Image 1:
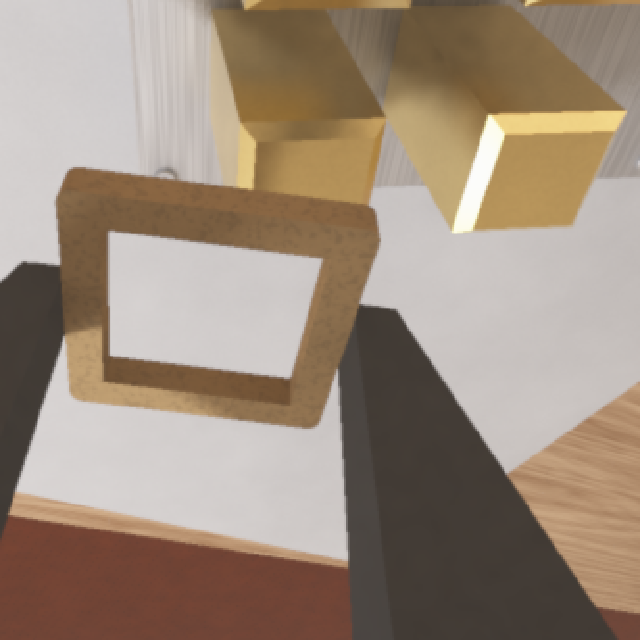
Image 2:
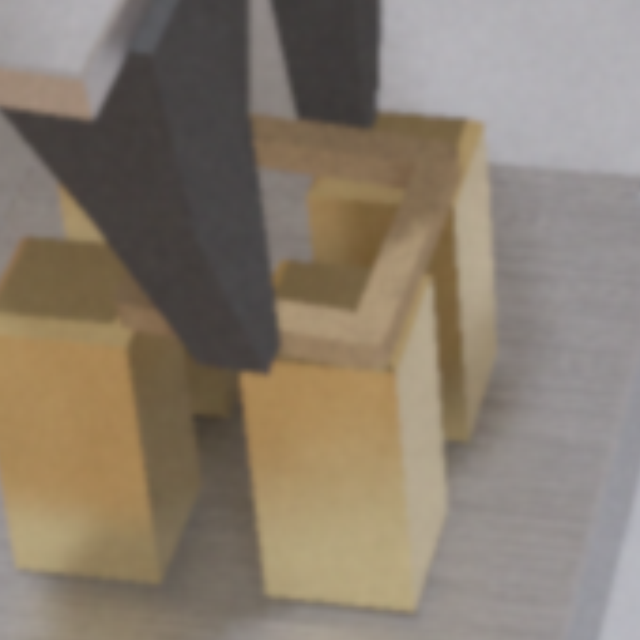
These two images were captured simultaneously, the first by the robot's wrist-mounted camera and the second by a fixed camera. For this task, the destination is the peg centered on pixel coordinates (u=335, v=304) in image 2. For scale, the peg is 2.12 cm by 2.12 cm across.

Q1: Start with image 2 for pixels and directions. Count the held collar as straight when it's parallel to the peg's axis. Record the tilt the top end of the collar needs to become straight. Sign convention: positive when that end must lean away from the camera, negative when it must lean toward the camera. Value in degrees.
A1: 9.6°
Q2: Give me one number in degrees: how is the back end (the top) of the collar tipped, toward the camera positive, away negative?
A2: +9.6°
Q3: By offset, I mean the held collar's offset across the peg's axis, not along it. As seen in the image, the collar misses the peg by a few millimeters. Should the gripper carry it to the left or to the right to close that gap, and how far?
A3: To the right, 4.5 mm
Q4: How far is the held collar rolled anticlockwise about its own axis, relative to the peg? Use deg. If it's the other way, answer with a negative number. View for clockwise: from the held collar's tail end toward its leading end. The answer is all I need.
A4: -4.8
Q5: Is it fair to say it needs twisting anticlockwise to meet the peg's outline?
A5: Yes
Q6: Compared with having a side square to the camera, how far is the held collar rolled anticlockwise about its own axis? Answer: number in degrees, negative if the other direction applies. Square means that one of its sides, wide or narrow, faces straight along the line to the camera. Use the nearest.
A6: -25.6
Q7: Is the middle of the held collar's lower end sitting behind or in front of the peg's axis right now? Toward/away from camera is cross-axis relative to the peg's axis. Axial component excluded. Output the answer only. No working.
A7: in front
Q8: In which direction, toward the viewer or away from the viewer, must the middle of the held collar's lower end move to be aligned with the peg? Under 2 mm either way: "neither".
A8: away
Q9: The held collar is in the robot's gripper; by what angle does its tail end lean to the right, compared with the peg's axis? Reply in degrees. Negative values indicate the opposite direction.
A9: -3.1
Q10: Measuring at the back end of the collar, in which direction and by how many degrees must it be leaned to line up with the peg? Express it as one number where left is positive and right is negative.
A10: -3.1°
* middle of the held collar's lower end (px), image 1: (208,300)
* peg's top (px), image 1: (308,191)
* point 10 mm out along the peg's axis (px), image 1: (322,232)
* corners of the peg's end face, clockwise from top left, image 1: (255,142), (374,138), (355,235), (249,240)
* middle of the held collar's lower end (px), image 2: (294,248)
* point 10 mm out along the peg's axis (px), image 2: (329,244)
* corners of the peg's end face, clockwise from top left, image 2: (288,259), (412,271), (383,351), (255,338)
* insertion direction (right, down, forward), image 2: [0.02, 0.77, 0.64]
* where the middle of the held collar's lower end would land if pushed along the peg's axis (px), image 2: (308,386)
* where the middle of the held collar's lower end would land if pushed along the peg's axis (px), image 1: (195,199)
